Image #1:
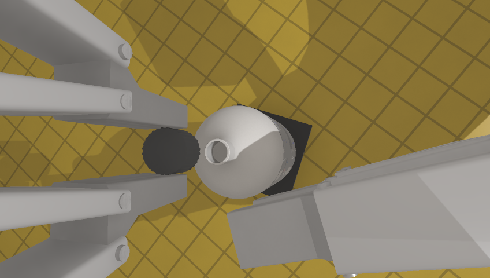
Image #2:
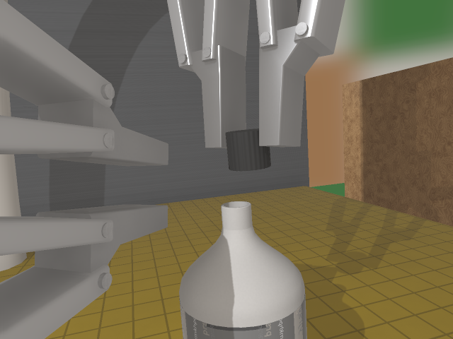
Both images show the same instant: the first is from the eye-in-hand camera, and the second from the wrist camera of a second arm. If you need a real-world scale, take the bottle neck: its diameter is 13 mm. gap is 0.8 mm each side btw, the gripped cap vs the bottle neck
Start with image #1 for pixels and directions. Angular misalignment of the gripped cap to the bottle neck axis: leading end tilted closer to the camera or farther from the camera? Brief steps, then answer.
If it were straight, the gripped cap would be seen about 25° from end-on
It's seen about 22° from end-on
Its back end leans 25 - 22 = 3° closer to the camera, so its leading end points farther from the camera
Answer: farther
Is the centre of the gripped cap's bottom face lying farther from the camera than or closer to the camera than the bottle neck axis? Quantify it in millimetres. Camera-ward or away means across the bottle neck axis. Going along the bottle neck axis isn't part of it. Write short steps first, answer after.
Image #1: leading end at (179, 151), bottle neck at (216, 152)
Image #2: leading end at (249, 167), bottle neck at (235, 204)
Let g be the gap along the axis, d the offset away from image #1's camera, and s the offset downward in image #1
s ≈ -0.5 mm
In image #1 it looks 16.6 mm out along the axis: 0.32 g + 0.95 d = 16.6
In image #2 it looks 16.5 mm out along the axis: 0.97 g + 0.19 d + 0.12 s = 16.5
Solving: g = 14.6 mm, d = 12.6 mm
Answer: 12.6 mm farther
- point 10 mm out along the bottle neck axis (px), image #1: (209, 152)
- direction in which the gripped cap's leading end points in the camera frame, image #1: [0.18, 0.04, 0.98]
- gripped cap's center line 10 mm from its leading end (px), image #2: (248, 145)
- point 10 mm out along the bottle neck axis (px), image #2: (234, 181)
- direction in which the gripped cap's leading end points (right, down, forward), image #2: [0.10, 0.98, 0.17]
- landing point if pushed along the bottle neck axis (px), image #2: (251, 198)
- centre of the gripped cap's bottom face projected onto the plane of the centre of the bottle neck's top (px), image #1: (192, 151)
